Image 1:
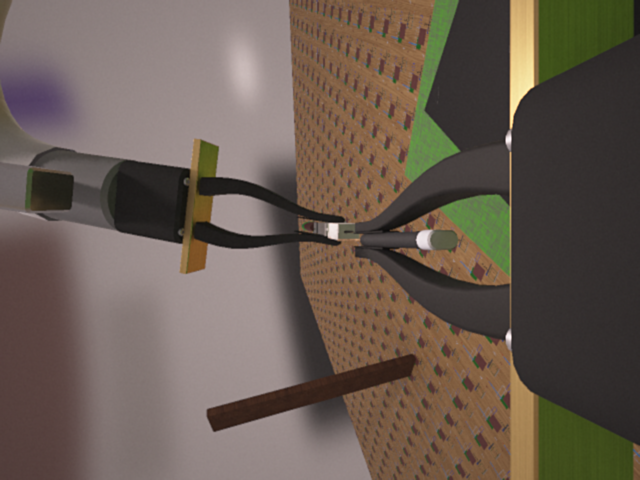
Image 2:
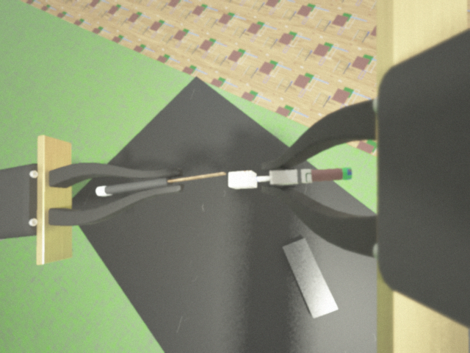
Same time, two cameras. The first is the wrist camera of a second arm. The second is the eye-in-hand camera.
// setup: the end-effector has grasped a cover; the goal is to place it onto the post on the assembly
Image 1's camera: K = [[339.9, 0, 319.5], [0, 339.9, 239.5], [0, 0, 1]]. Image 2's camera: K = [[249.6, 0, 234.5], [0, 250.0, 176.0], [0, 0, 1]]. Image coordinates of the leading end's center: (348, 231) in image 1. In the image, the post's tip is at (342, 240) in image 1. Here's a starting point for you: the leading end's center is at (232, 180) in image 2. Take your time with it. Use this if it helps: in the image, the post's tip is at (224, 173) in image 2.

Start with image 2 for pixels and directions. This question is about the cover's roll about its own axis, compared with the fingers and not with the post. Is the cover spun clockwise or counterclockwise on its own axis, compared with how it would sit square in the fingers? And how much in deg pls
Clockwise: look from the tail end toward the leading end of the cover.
Clockwise, 8°
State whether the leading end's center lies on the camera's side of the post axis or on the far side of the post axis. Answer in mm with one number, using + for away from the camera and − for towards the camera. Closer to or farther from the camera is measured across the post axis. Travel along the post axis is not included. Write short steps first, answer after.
Image 2: leading end at (232, 180), post at (224, 173)
Image 1: leading end at (348, 231), post at (342, 240)
Let g be the gap along the axis, d the offset away from image 2's camera, and s the offset downward in image 2
s ≈ 5.5 mm
In image 2 it looks 4.3 mm out along the axis: 0.97 g + 0.25 d = 4.3
In image 1 it looks -3.9 mm out along the axis: 0.33 g - 0.93 d - 0.14 s = -3.9
Solving: g = 3.3 mm, d = 4.5 mm
Final answer: 4.5
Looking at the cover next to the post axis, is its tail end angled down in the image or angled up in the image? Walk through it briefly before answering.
Leading end at (232, 180)
50 mm back along its center line: (310, 175)
If it were straight, that would be at (310, 169)
The difference has a component of 5.8 px down in the image
At about 1.64 px/mm, that's 5.8 / 1.64 = 3.5 mm
Its tail end leans asin(3.5 / 50) = 4° that way, so its leading end points up in the image
Final answer: Down
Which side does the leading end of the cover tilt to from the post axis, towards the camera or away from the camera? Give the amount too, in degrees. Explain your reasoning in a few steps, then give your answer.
If it were straight, the cover would be seen about 77° from end-on
It's seen about 71° from end-on
Its tail end leans 77 - 71 = 6° towards the camera, so its leading end points away from the camera
Final answer: Away, 6°
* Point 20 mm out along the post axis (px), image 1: (331, 240)
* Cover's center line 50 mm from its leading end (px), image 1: (319, 227)
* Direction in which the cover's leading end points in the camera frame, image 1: [0.35, 0.09, -0.93]
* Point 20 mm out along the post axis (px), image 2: (254, 169)
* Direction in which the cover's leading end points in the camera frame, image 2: [-0.95, 0.06, 0.31]
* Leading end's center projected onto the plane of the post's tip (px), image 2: (227, 181)
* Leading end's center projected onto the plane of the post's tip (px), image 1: (350, 231)
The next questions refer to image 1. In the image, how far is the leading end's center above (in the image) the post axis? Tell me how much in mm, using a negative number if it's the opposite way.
4.5
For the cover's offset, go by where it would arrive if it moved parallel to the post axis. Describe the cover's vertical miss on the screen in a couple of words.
Too far up
